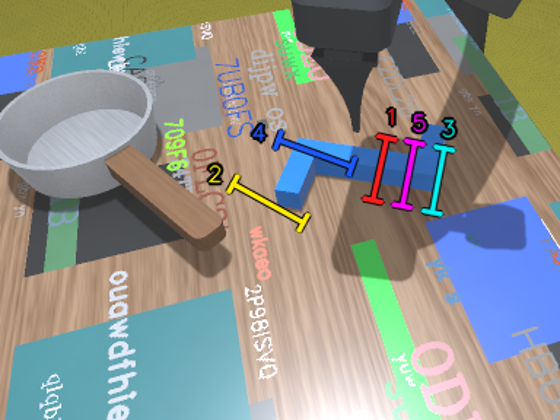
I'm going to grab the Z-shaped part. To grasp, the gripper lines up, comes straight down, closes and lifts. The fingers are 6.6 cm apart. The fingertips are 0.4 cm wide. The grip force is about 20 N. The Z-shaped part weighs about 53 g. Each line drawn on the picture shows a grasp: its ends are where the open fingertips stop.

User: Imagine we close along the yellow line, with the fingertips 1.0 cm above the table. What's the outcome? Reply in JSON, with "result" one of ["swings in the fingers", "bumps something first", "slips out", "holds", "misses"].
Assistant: {"result": "misses"}
